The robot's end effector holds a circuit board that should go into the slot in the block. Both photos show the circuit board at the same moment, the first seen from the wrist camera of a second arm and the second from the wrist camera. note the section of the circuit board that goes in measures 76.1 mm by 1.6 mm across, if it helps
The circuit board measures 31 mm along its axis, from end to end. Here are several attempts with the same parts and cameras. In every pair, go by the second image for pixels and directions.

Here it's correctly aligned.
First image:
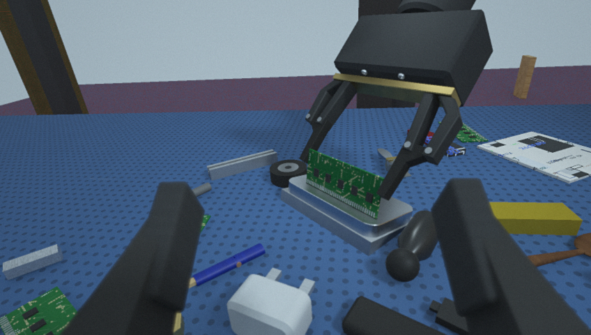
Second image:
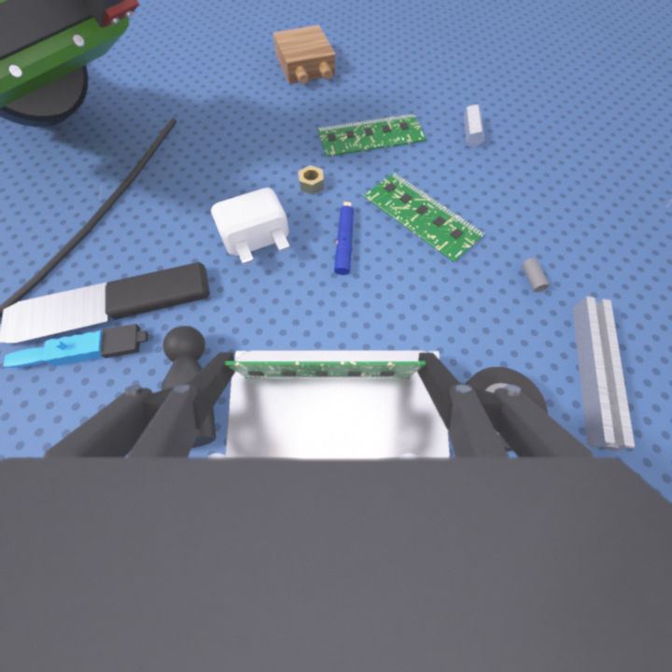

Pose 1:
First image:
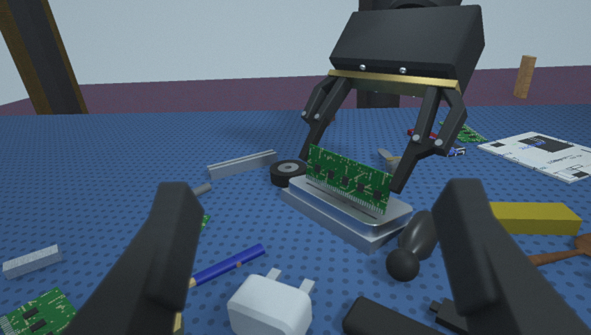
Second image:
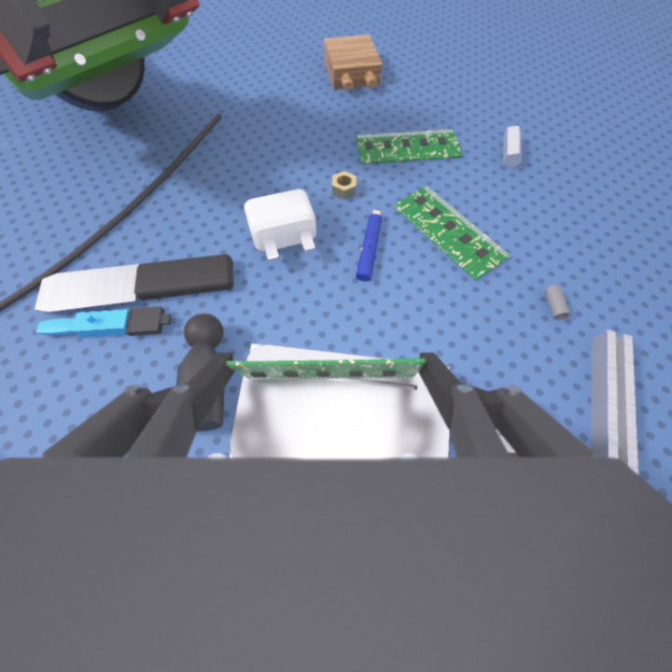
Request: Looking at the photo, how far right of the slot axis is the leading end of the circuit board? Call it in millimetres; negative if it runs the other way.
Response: -2.7
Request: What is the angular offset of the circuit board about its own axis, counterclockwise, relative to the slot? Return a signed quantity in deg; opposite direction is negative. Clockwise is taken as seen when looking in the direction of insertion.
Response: +7
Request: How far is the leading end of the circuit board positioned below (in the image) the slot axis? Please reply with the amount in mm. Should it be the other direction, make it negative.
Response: +0.4
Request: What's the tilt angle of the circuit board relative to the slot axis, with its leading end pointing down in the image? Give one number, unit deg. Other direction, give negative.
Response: +2

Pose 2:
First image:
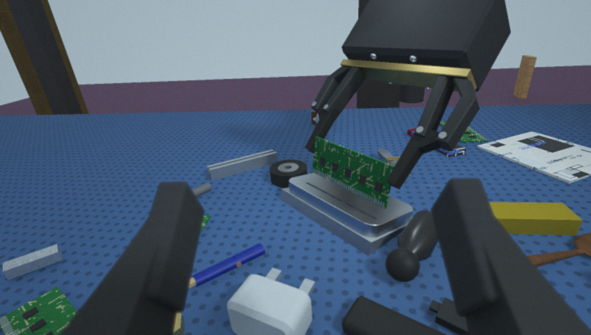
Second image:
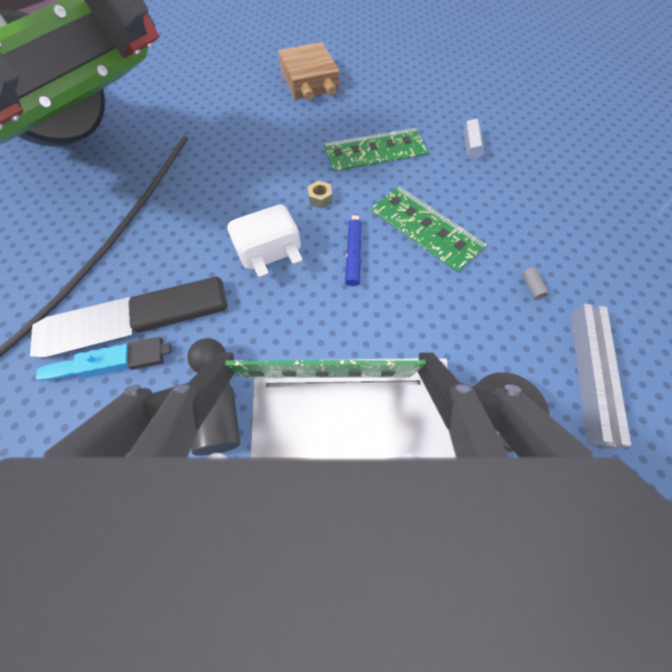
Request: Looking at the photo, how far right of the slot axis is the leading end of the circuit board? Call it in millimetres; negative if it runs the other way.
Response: -7.4
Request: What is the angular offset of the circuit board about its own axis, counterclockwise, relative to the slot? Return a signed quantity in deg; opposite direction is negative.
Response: -1
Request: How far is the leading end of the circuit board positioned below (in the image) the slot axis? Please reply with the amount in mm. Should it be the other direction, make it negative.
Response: -1.7
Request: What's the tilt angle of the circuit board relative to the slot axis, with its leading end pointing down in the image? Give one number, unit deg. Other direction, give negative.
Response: +1
